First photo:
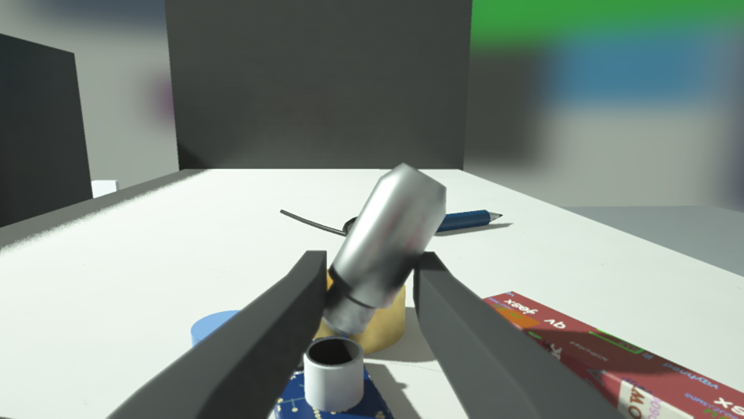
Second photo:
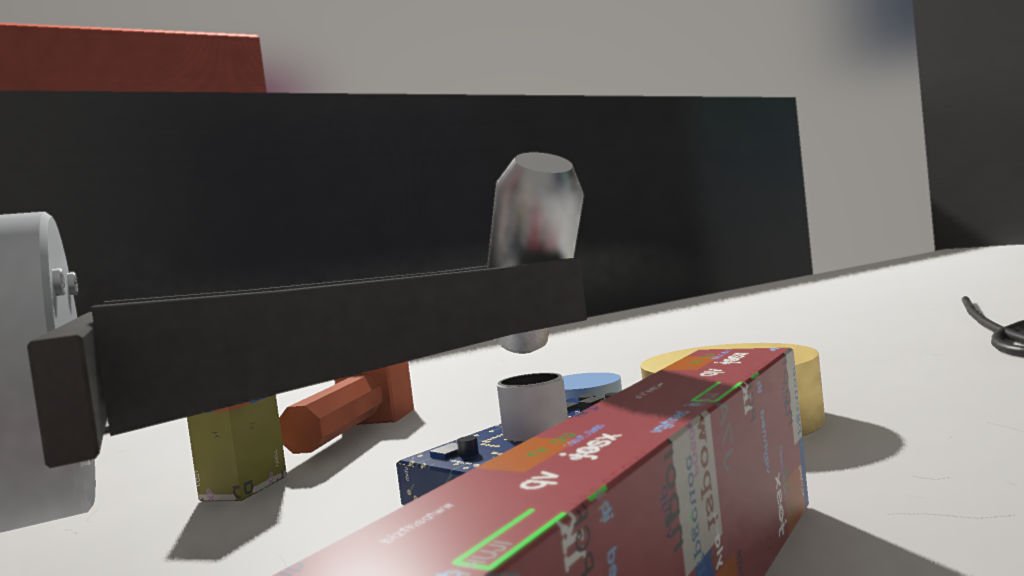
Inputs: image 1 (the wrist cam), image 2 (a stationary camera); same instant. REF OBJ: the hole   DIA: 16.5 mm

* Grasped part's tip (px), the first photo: (338, 323)
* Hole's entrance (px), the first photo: (334, 351)
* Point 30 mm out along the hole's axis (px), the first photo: (333, 262)
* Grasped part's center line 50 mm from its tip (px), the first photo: (420, 183)
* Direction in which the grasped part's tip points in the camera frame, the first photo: [-0.49, 0.85, 0.18]
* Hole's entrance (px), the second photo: (529, 379)
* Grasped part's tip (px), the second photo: (518, 342)
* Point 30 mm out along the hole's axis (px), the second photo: (517, 273)
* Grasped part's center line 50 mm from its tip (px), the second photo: (542, 172)
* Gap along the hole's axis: 11 mm
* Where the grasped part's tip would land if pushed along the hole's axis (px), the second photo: (523, 381)
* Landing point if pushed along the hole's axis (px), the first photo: (338, 356)

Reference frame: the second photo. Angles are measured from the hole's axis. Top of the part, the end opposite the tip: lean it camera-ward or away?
Away

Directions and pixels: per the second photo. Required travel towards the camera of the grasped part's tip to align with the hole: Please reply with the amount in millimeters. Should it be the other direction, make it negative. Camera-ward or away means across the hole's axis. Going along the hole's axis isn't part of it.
-3

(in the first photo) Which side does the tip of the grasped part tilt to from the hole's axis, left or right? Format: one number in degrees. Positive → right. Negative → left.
-28

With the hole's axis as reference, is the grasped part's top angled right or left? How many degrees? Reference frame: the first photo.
Right, 28°

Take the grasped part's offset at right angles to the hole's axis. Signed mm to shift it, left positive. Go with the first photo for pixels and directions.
1 mm

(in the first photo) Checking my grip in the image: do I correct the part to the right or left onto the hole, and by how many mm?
Left, 1 mm
